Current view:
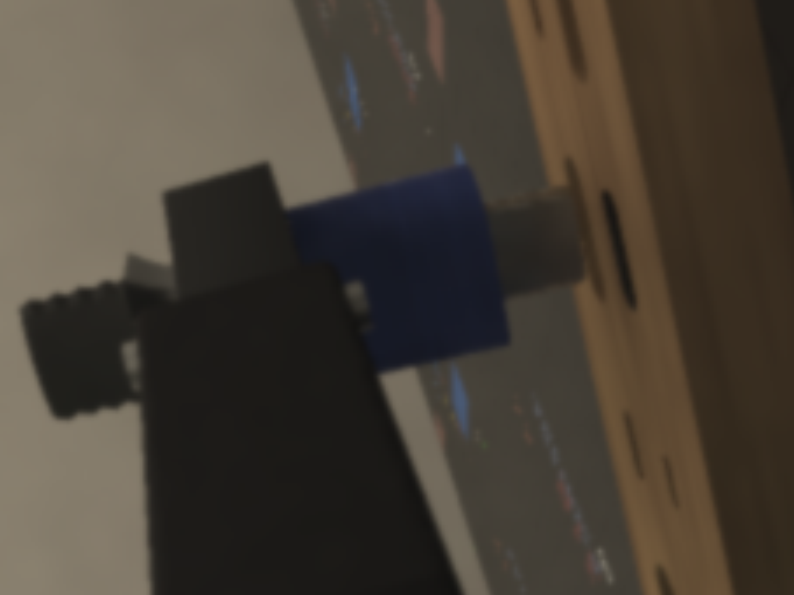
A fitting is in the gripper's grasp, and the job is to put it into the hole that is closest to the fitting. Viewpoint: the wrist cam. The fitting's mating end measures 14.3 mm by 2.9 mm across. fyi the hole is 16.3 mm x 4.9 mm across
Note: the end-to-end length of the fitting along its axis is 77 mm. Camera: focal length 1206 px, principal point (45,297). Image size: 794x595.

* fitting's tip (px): (576,233)
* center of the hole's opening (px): (619,250)
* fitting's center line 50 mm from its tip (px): (214,320)
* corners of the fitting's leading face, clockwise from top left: (565,184), (571,189), (587,281), (581,275)
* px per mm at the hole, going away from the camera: 2.1
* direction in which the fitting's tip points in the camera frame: [0.95, -0.24, -0.21]
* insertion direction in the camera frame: [0.95, -0.26, -0.18]
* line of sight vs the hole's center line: 75 deg
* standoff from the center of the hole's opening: 4.5 mm
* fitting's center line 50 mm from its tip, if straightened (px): (216,329)
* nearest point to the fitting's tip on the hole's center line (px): (585,259)
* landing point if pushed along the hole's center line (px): (611,224)
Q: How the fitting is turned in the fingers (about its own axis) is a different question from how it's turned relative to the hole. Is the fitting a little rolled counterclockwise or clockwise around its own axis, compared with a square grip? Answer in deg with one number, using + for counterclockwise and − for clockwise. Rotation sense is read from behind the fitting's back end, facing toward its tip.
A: 16
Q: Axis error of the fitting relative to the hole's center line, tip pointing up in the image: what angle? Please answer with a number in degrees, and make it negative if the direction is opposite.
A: -1
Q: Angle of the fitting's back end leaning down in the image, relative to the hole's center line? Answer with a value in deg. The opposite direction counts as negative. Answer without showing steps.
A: -1
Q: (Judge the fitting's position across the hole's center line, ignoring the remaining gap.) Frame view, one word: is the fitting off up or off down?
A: up
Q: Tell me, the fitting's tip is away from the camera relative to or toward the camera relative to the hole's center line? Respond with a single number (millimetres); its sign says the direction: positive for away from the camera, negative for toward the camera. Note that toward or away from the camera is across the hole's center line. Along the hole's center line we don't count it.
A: 0.3
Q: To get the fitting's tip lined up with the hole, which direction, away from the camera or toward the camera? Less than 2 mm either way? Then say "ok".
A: ok
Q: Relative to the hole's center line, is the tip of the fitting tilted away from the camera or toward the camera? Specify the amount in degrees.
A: toward, 1 deg
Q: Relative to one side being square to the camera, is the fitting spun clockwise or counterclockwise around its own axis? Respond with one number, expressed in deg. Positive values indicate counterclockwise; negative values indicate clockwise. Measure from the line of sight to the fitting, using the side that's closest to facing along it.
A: -20
